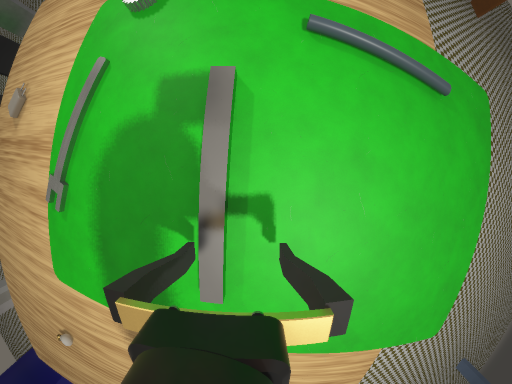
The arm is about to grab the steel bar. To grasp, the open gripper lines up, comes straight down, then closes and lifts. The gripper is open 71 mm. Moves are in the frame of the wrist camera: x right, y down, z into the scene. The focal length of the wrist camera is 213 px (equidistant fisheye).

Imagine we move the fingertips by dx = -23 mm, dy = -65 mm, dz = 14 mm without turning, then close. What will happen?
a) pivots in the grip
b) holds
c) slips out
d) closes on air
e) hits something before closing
b

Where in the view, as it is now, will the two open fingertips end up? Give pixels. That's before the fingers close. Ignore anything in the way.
[174, 175] and [252, 174]

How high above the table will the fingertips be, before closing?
7 mm

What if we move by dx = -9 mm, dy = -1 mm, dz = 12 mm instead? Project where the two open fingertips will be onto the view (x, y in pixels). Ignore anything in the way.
[188, 245] and [267, 247]
